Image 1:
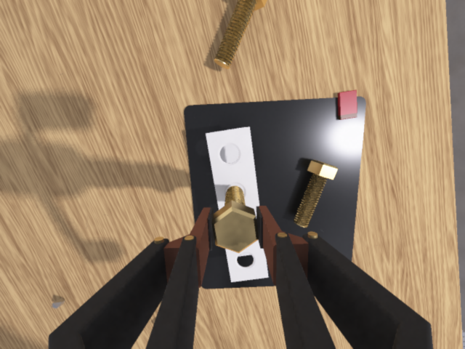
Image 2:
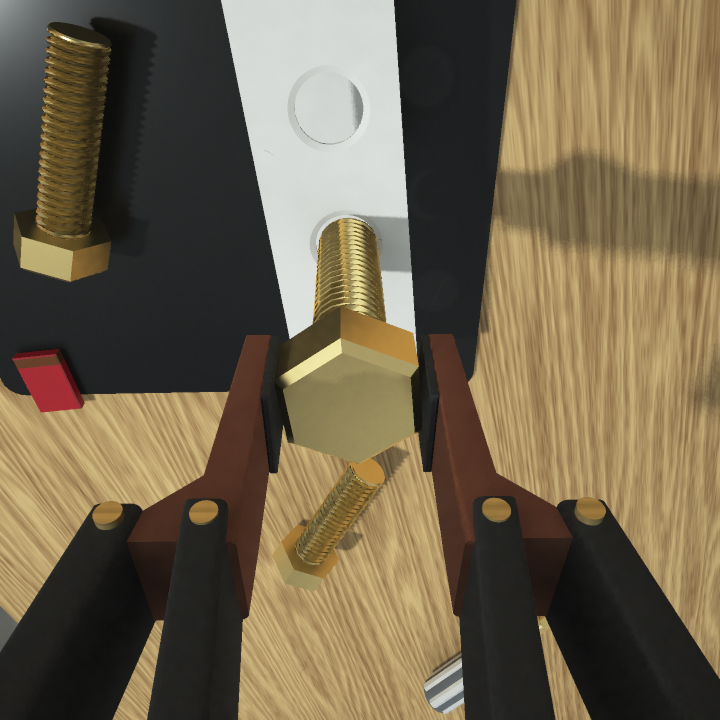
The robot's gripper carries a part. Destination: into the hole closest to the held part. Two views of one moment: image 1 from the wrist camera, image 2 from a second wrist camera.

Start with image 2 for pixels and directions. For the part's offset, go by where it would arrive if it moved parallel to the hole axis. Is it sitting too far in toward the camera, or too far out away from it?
Too far in toward the camera

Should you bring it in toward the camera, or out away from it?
Out away from it

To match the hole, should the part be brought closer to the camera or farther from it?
Farther
